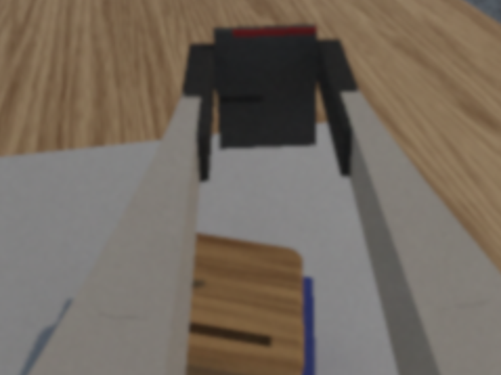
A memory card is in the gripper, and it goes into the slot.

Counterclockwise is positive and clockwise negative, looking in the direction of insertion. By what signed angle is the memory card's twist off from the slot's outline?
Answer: +6°

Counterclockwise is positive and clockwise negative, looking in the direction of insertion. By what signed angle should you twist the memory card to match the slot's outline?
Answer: -6°

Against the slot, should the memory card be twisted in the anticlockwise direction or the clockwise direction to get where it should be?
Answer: clockwise

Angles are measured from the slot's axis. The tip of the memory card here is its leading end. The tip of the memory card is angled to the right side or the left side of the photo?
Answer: It is angled to the right side.

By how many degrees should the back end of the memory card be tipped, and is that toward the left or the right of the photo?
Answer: 9°, toward the right.

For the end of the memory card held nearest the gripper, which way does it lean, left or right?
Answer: left

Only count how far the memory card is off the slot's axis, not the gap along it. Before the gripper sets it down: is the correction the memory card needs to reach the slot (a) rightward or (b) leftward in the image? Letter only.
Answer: b

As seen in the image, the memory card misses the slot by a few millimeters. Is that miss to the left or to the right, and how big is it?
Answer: To the right, 5.1 mm

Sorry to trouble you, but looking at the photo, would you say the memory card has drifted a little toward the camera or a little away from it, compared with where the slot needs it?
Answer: away

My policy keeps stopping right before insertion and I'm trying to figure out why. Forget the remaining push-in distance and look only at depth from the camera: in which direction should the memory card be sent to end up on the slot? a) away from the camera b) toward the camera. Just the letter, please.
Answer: b

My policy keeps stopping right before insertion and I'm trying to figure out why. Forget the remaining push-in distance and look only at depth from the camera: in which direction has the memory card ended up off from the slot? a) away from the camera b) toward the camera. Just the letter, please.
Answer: a
